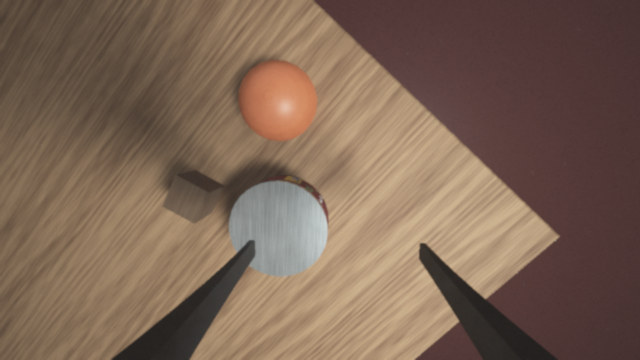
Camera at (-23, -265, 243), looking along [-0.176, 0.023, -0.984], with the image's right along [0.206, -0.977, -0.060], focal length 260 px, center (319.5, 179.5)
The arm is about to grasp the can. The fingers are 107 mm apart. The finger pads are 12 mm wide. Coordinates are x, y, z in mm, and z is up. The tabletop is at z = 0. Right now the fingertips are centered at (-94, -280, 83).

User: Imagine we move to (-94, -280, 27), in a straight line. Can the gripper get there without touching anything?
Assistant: No.
